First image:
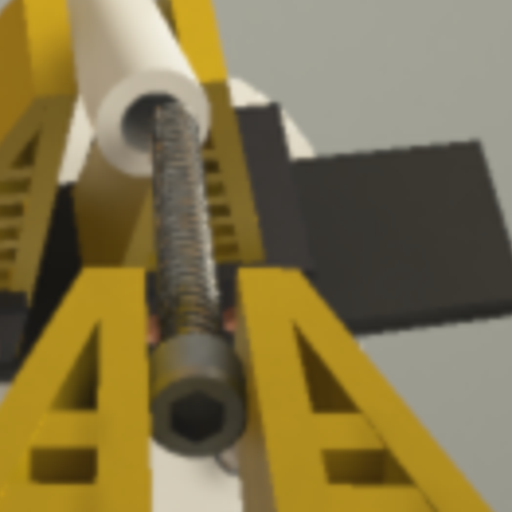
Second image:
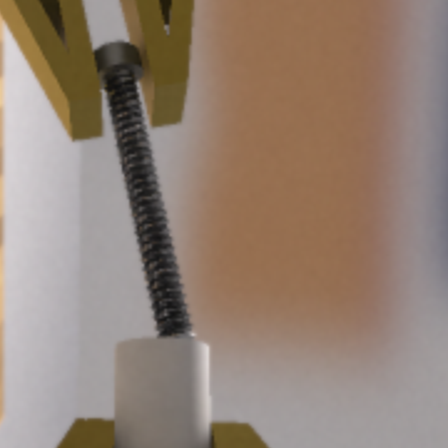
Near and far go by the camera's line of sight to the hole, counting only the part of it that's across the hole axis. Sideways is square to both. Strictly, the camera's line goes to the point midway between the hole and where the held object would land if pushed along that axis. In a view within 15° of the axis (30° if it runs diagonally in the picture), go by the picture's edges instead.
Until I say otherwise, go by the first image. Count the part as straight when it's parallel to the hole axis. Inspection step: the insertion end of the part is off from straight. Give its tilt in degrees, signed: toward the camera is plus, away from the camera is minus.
-6°
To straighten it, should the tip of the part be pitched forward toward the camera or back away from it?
The tip should be pitched forward toward the camera.
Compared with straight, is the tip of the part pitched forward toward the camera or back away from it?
The tip is pitched back away from the camera.
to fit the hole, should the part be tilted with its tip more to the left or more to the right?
left
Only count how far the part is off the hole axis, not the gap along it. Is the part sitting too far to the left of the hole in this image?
No
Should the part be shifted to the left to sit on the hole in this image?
Yes
